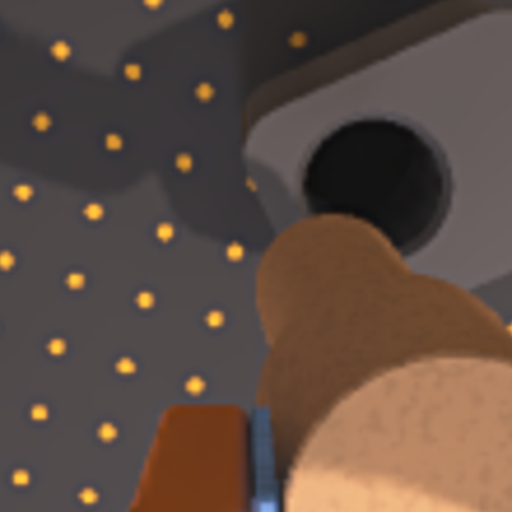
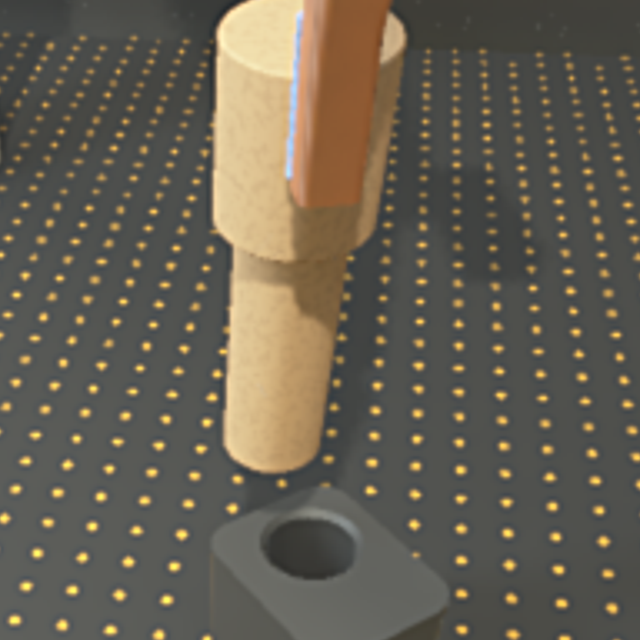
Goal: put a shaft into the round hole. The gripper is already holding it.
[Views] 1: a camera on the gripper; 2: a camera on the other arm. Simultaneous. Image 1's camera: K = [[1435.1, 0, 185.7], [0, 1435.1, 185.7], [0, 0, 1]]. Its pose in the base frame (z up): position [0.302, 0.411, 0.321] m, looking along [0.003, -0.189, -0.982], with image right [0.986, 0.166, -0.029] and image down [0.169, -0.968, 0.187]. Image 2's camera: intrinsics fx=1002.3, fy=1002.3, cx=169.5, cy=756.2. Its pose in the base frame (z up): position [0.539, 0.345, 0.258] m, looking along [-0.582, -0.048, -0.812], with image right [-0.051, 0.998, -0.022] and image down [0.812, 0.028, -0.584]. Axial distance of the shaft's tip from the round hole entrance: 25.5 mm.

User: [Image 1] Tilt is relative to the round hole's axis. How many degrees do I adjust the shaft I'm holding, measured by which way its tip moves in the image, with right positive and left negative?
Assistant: 4°
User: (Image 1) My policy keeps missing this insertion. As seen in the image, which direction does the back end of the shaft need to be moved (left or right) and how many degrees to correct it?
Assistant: Left, 4 degrees
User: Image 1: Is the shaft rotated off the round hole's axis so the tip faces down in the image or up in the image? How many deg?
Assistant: 0°
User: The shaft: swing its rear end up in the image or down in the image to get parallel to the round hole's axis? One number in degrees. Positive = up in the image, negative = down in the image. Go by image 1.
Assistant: 0
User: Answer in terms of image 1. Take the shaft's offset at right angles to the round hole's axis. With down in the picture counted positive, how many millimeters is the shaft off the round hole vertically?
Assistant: 11 mm
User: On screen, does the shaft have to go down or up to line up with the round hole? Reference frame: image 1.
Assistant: Up
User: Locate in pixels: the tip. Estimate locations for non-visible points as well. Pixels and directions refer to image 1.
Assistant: (328, 284)
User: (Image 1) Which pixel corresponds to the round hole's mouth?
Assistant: (373, 188)
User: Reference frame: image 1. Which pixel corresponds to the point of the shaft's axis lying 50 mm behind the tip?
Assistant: (380, 382)
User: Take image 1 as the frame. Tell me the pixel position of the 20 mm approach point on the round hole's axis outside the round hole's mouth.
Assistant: (385, 212)
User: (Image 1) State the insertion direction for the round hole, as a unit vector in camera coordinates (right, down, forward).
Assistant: [0.03, -0.19, 0.98]
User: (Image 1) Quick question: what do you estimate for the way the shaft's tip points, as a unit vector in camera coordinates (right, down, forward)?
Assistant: [-0.03, -0.18, 0.98]
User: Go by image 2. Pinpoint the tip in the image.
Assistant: (271, 445)
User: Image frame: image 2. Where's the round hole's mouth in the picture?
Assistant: (311, 543)
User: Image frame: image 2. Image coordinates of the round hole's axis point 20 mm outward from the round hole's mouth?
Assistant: (319, 483)
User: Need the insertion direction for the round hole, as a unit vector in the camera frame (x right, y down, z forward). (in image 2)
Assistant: [0.02, 0.58, 0.81]
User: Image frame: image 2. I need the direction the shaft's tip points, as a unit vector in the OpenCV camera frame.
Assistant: [0.01, 0.53, 0.85]
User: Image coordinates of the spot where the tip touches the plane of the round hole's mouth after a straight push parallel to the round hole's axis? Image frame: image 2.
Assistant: (265, 523)
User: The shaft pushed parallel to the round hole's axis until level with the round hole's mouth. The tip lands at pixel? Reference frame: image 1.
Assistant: (318, 248)
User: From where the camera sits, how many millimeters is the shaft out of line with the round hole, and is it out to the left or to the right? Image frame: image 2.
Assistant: 13 mm, to the left
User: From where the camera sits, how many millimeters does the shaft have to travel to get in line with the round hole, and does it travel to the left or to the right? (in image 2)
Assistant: 13 mm, to the right
